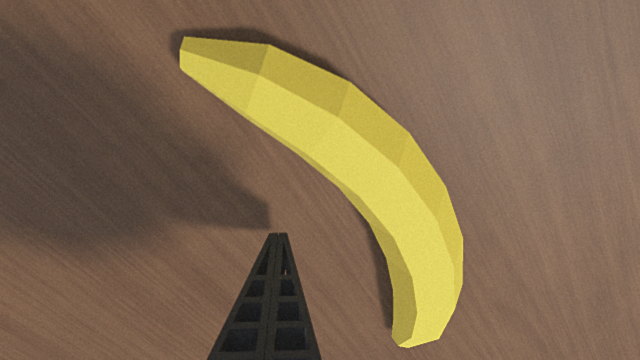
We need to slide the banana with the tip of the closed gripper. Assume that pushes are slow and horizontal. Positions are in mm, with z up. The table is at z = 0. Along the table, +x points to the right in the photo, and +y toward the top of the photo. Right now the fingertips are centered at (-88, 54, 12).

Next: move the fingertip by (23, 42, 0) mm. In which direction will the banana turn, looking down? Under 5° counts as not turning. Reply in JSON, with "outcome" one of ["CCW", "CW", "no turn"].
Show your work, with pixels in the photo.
The push goes from (279, 245) to (353, 128).
In the photo, it goes mostly up.
The center of mass is at (384, 213).
The push's line passes left of the center of mass.
Pushing up, left of the center of mass, turns it clockwise.
Answer: {"outcome": "CW"}

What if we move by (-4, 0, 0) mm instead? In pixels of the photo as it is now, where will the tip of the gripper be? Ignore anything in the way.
(268, 246)
